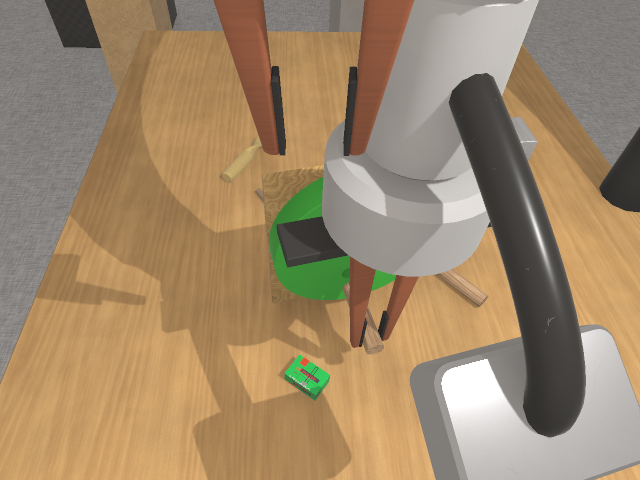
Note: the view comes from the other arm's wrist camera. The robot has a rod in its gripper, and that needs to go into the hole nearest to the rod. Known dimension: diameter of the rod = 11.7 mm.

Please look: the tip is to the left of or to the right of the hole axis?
Left
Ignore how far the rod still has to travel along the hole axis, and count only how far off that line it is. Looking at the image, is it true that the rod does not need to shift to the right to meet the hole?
No
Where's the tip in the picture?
(350, 286)
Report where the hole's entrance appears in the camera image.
(350, 272)
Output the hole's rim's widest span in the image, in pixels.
17 px
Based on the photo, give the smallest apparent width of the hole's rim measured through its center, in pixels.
9 px
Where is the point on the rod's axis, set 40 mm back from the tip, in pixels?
(370, 338)
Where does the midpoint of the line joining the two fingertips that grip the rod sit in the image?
(369, 341)
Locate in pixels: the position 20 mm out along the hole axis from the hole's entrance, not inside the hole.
(359, 296)
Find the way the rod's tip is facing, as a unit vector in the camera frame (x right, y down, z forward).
[-0.27, -0.74, 0.62]
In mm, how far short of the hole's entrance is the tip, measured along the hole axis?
11.3 mm
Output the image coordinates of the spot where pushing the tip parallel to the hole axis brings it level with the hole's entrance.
(345, 273)
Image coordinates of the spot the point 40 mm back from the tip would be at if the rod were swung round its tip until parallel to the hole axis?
(370, 338)
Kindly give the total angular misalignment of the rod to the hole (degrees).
0°
